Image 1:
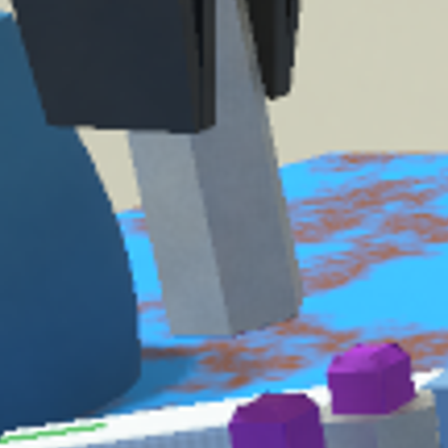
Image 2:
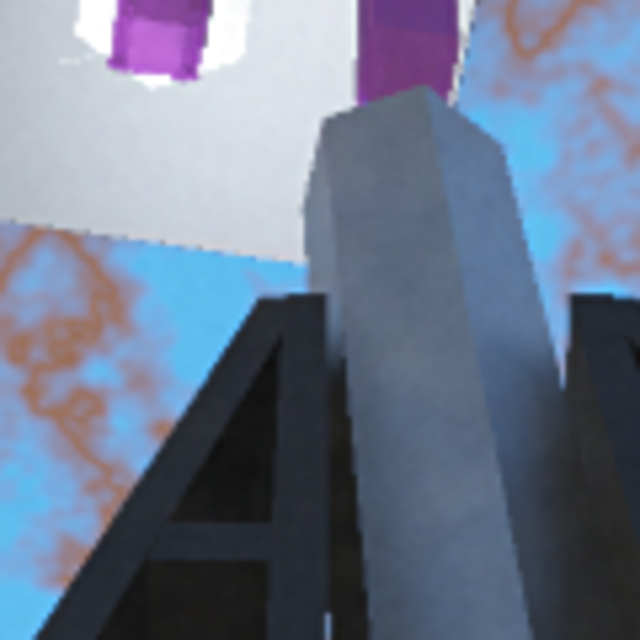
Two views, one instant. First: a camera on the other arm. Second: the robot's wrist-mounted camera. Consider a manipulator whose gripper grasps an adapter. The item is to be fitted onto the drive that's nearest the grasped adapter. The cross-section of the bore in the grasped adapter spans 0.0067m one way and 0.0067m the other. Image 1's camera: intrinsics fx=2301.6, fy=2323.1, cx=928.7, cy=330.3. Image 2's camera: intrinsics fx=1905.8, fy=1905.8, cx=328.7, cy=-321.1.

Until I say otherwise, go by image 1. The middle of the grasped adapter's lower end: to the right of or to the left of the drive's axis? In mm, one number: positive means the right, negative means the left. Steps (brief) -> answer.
Leading end at (239, 317), drive at (271, 398)
Gap along the axis ≈ 7.8 mm
Pushed straight on, it lands at (253, 398)
Its miss has a component of 17.3 px to the left
Scale that way ≈ 11.07 px/mm
Offset = 17.3 / 11.07 = 1.6 mm
=> -1.6
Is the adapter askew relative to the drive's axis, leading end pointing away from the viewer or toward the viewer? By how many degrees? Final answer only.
away, 4°
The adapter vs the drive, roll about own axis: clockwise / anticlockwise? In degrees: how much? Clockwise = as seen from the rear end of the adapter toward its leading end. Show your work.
Across its leading end, its midline runs from (184, 316) to (296, 317)
Matched to the drive, that would run from (182, 317) to (297, 316)
So it's rolled about 3° clockwise
=> clockwise, 3°
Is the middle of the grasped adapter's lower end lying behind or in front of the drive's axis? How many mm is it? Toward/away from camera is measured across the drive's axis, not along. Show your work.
Image 1: leading end at (239, 317), drive at (271, 398)
Image 2: leading end at (401, 173), drive at (408, 82)
Let g be the gap along the axis, d the offset away from image 1's camera, and s the offset to the right in image 1
s ≈ -1.6 mm
In image 1 it looks 7.9 mm out along the axis: 0.97 g + 0.24 d = 7.9
In image 2 it looks -0.7 mm across the axis (right is positive): -0.91 d - 0.4 s = -0.7
Solving: g = 7.8 mm, d = 1.5 mm
=> behind, 1.5 mm
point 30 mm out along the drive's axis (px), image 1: (216, 78)
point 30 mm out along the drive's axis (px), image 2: (420, 378)
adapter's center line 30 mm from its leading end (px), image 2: (456, 520)
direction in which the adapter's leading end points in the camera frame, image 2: [-0.05, -0.32, 0.95]
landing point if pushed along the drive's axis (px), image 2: (399, 108)
